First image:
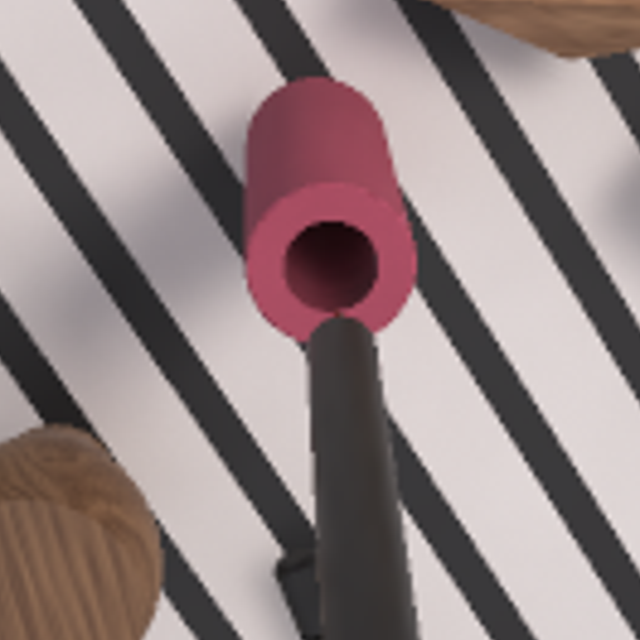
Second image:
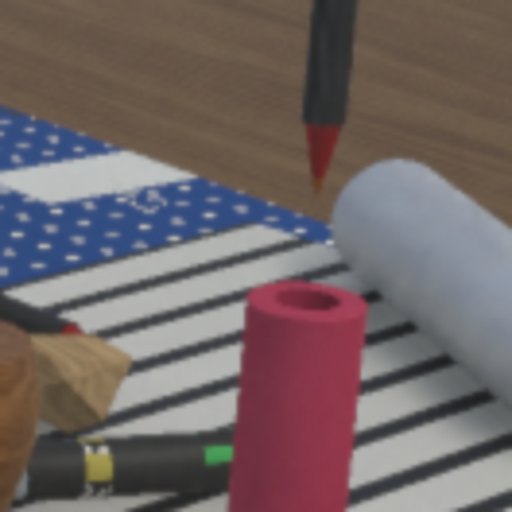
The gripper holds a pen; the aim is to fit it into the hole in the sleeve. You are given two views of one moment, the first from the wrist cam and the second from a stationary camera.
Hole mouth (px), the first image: (330, 266)
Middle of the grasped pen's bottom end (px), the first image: (337, 314)
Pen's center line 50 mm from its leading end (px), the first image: (354, 476)
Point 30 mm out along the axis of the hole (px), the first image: (340, 344)
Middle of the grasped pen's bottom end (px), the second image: (316, 195)
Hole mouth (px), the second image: (306, 299)
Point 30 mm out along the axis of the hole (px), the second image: (323, 129)
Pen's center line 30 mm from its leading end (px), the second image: (333, 20)
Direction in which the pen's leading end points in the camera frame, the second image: [-0.02, 0.95, 0.32]
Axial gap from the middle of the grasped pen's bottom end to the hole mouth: 19 mm
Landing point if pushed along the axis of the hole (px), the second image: (306, 300)
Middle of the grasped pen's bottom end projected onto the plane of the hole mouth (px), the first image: (332, 267)
